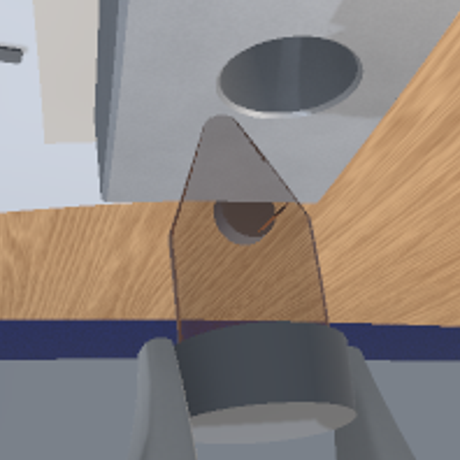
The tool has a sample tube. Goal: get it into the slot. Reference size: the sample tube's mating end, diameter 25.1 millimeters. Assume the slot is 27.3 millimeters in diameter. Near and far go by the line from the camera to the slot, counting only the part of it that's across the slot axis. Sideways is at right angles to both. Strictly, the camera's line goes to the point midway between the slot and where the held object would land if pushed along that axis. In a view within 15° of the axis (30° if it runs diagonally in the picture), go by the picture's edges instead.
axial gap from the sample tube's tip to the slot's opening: 9 mm
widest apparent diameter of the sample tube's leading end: 33 px
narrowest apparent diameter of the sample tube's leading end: 19 px
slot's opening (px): (290, 81)
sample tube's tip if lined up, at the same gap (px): (298, 119)
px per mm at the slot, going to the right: 5.1
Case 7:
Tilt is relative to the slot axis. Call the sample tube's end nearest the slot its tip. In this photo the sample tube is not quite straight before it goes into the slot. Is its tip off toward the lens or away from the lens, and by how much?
Away from the lens, 6°
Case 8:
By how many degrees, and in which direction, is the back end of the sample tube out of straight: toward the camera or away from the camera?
6°, toward the camera
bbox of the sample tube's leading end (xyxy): [203, 115, 236, 134]
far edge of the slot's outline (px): (293, 115)
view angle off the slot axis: 58 deg
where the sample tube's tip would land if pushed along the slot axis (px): (213, 86)
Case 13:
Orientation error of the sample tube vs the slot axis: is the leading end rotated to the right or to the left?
left
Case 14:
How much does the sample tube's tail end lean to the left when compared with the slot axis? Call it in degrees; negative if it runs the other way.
-2
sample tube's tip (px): (220, 125)
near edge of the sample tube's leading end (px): (217, 115)
